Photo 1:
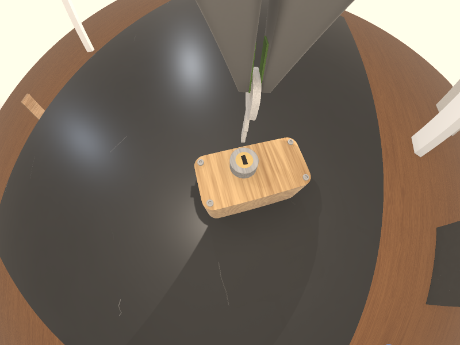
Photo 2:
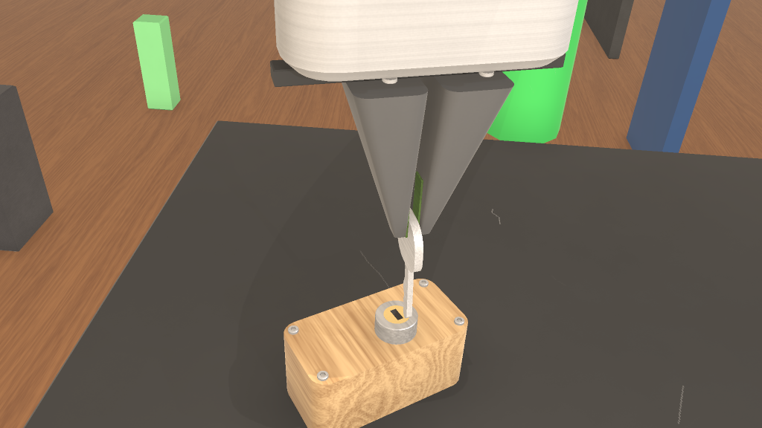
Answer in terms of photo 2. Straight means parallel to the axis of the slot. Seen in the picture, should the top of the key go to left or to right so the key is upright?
right
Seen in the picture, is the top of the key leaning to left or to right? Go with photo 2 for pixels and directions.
left
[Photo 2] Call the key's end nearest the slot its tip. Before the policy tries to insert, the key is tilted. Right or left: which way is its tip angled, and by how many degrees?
Right, 2 degrees
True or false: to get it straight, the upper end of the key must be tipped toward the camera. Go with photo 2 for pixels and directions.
False
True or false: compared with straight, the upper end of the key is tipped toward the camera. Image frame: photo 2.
True
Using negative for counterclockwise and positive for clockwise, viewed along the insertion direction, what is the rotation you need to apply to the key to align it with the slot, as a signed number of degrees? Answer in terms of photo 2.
-15°
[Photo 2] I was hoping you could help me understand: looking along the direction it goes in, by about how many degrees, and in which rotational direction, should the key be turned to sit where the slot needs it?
15° counterclockwise
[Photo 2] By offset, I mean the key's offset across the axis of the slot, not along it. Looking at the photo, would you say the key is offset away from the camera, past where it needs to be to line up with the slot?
No
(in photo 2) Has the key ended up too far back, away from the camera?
No
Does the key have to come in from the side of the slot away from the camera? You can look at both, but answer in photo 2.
No
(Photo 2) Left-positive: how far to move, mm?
4.9 mm
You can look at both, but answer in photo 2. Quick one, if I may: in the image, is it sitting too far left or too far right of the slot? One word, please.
right
